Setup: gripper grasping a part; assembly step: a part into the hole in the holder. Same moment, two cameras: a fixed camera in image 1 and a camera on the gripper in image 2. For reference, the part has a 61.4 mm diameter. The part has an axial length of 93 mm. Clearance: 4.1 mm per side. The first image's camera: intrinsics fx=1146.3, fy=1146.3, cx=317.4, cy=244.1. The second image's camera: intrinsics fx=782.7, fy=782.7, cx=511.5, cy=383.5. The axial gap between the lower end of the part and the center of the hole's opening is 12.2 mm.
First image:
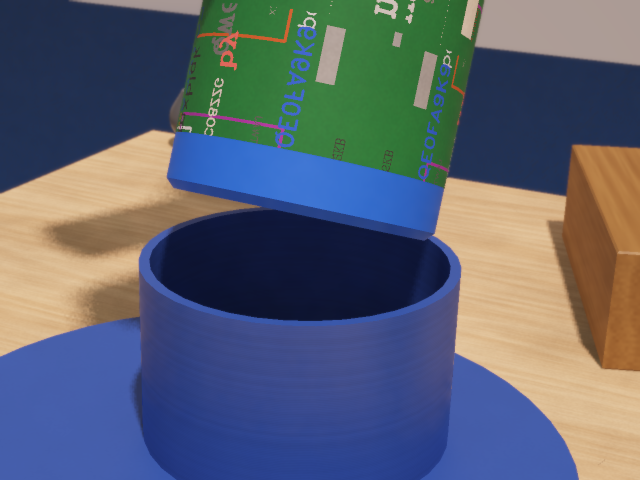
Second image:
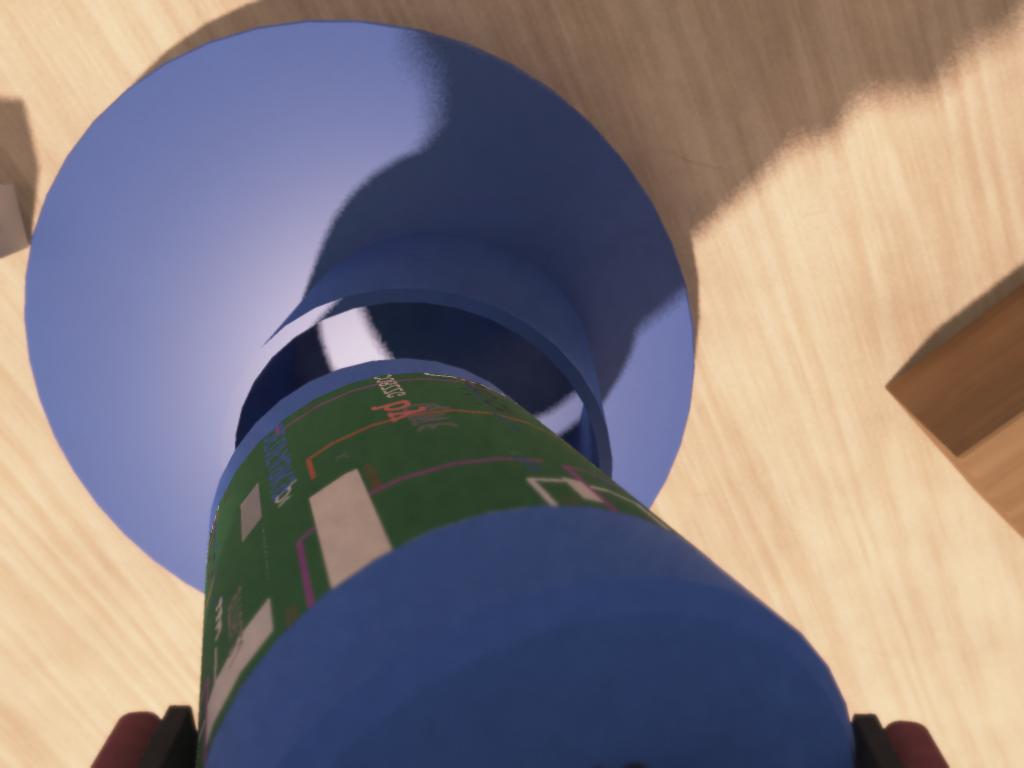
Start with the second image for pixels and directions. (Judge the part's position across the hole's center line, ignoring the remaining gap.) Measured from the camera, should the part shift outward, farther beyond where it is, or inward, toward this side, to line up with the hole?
Inward
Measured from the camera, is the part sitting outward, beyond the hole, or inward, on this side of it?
Outward
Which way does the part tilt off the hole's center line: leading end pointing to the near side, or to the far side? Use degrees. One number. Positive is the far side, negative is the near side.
+14
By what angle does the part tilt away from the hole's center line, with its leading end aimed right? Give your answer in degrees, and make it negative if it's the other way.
-17
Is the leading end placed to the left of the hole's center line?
Yes
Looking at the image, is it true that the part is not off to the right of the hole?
Yes
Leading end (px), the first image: [299, 214]
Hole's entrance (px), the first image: [300, 258]
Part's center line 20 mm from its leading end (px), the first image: [317, 127]
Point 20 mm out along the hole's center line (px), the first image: [302, 176]
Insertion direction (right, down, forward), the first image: [-0.03, 0.93, 0.36]
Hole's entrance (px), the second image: [417, 476]
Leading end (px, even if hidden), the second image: [392, 523]
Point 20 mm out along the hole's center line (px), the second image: [402, 536]
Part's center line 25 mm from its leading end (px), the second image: [425, 592]
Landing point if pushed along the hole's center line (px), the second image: [402, 488]
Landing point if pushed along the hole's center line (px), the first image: [297, 264]
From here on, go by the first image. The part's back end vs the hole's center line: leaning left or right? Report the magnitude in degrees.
10 degrees right
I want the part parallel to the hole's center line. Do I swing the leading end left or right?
Right
